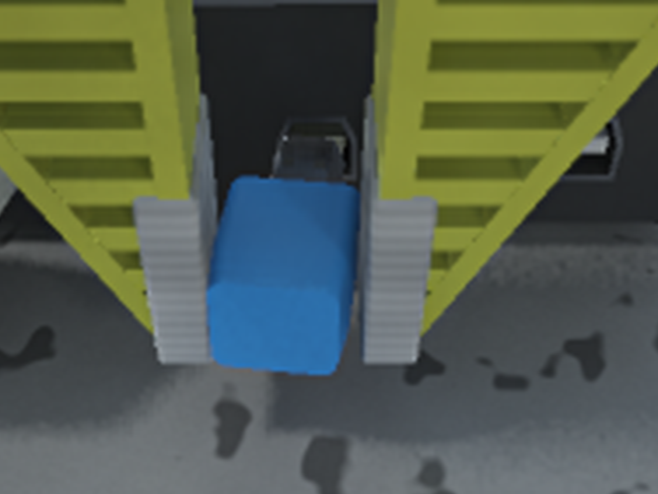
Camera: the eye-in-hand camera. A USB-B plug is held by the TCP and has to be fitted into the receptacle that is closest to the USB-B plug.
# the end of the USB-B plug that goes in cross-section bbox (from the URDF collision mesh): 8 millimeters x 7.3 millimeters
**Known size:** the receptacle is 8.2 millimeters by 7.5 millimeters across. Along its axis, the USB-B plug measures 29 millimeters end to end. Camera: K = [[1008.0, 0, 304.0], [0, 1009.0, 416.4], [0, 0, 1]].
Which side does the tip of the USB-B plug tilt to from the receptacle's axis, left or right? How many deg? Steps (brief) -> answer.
Tip at (310, 162)
20 mm back along its center line: (286, 270)
If it were straight, that would be at (305, 282)
The difference has a component of 19.2 px left
At about 9.64 px/mm, that's 19.2 / 9.64 = 2.0 mm
Its rear end leans asin(2.0 / 20) = 6° that way, so its tip points right
Answer: 6° right

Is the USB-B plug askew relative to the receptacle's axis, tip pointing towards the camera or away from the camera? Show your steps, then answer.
If it were straight, the USB-B plug would be seen about 37° from end-on
It's seen about 34° from end-on
Its rear end leans 37 - 34 = 3° towards the camera, so its tip points away from the camera
Answer: Away

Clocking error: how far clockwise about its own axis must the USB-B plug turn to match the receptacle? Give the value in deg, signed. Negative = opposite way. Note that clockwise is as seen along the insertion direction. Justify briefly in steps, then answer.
Across its tip, its midline runs from (276, 160) to (344, 165)
Matched to the receptacle, that would run from (276, 160) to (344, 164)
So it's rolled about 1° clockwise
Answer: -1
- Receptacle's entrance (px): (317, 148)
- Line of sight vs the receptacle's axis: 36°
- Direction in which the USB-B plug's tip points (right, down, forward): [0.13, -0.73, 0.68]
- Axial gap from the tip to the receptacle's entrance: 4.6 mm
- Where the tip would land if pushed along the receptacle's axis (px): (310, 139)
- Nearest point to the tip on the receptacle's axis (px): (316, 172)
